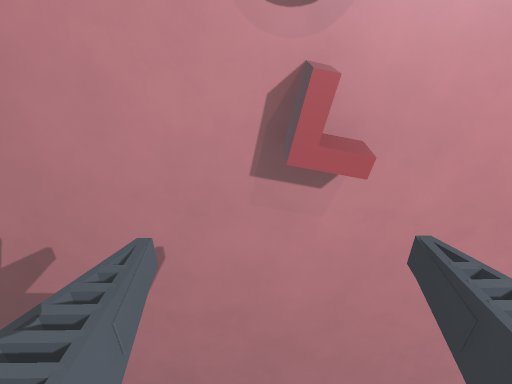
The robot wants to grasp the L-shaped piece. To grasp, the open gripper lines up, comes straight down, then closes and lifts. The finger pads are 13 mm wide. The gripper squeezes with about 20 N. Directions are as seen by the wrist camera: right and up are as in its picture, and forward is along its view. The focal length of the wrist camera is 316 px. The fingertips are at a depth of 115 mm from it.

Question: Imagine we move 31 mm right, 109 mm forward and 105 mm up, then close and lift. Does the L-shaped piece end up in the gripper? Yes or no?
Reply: Yes

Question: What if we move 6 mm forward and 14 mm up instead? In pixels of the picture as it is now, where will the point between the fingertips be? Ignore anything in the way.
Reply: (281, 211)

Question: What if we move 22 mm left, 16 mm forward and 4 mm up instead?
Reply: (226, 234)

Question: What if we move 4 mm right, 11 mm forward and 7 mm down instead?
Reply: (291, 262)

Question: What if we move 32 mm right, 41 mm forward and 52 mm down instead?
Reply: (341, 340)
